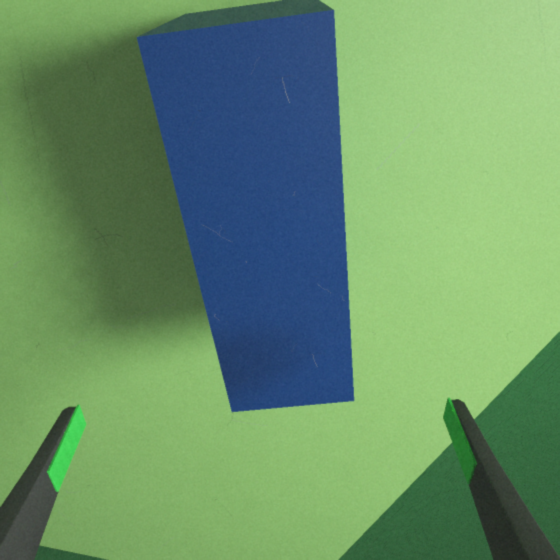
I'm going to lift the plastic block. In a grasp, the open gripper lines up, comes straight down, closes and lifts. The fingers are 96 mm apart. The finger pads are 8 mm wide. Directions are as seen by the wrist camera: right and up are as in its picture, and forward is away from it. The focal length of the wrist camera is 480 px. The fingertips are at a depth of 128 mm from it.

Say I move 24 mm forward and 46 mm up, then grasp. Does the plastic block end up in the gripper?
Yes.

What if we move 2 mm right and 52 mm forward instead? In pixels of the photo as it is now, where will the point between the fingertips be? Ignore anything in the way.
(273, 373)

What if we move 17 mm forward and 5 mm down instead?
(265, 412)

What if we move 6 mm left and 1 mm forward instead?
(243, 410)

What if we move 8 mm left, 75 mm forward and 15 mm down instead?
(250, 397)

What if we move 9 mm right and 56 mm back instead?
(311, 512)

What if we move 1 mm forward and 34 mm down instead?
(264, 537)
